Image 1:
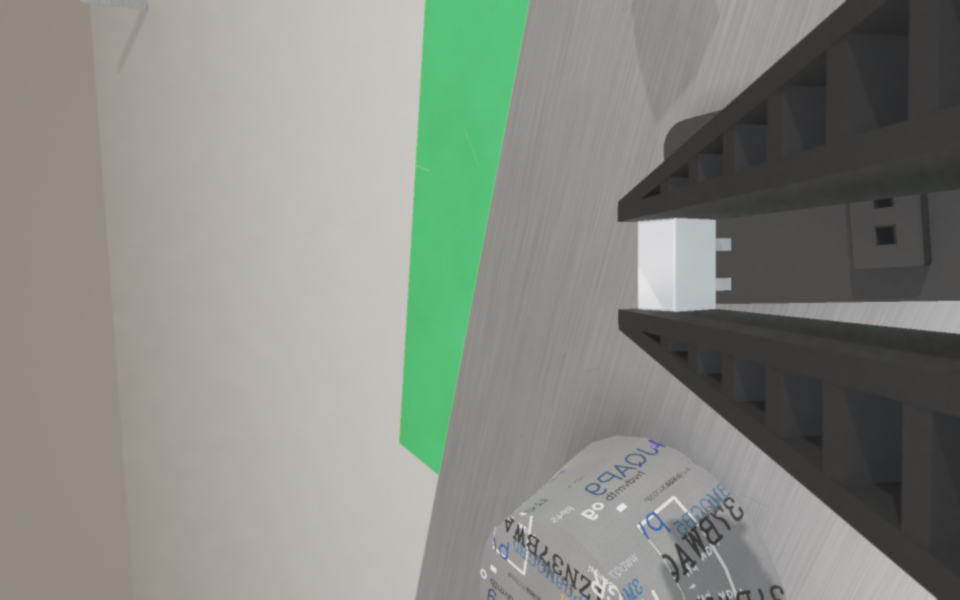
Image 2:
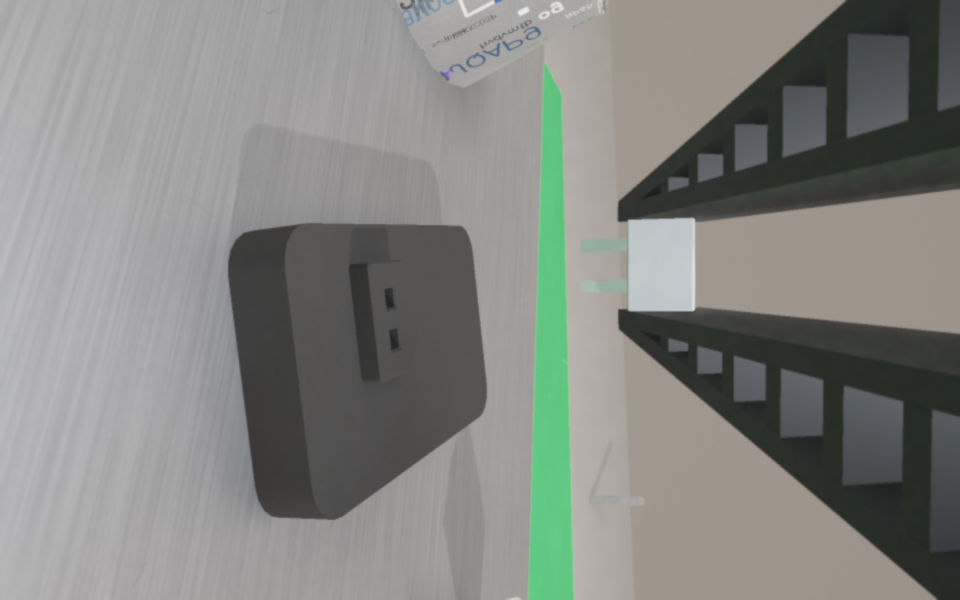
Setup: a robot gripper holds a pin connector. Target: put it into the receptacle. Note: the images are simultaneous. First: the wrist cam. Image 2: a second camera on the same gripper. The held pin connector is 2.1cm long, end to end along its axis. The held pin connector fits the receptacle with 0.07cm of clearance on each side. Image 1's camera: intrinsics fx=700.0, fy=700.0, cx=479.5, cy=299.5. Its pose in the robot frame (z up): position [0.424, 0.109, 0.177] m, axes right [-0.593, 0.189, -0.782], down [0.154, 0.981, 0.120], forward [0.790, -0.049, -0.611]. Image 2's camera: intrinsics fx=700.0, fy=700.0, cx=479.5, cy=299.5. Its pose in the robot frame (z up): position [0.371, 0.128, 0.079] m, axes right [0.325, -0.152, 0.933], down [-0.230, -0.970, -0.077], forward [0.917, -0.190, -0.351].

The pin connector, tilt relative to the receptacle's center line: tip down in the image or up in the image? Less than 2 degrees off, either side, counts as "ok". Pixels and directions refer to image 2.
up

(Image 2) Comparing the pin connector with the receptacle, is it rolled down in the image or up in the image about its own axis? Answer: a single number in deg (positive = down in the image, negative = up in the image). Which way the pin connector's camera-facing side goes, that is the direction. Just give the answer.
-2

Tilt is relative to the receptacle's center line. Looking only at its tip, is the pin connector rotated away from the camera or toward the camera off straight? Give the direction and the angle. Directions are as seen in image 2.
Toward the camera, 4°

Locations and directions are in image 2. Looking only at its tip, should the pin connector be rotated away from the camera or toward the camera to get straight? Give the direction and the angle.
Away from the camera, 4°

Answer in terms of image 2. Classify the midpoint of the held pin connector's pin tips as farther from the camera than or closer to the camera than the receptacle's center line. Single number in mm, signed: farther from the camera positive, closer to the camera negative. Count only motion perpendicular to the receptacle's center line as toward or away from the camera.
16.5
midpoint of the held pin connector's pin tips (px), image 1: [726, 264]
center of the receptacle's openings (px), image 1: [883, 217]
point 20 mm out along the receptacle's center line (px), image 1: [839, 222]
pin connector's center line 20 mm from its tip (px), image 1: [659, 265]
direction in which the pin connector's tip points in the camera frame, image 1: [0.82, -0.04, 0.57]
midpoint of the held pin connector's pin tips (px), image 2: [581, 266]
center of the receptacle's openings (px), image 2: [393, 318]
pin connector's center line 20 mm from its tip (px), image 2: [687, 264]
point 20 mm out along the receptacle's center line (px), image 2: [490, 310]
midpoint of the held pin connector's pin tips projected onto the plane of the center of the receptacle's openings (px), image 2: [426, 281]
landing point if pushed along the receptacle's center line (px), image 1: [808, 251]
